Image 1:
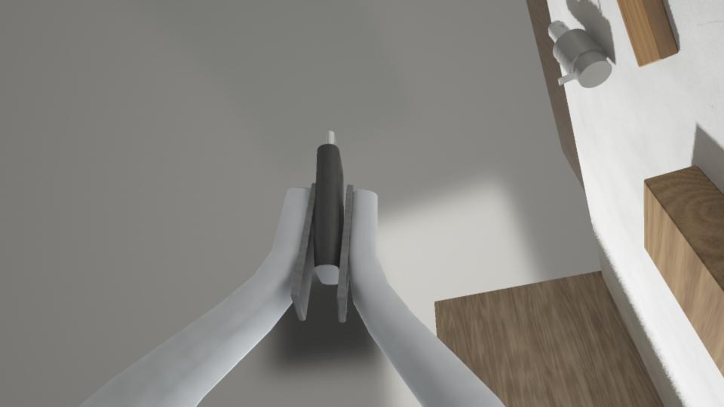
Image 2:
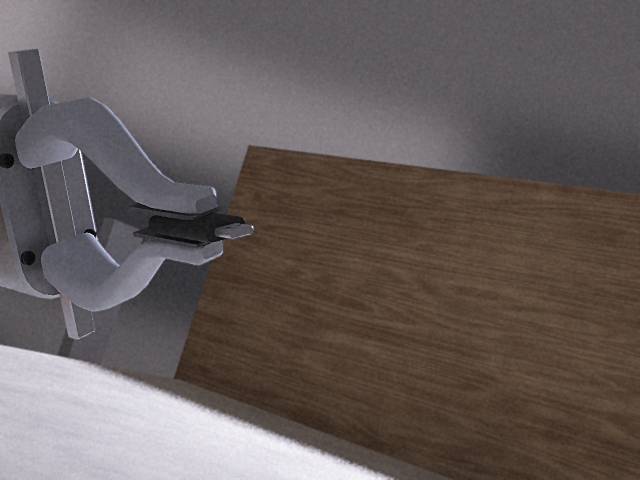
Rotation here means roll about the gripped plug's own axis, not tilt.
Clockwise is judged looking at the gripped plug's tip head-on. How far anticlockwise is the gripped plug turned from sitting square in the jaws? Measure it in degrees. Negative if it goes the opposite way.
-4
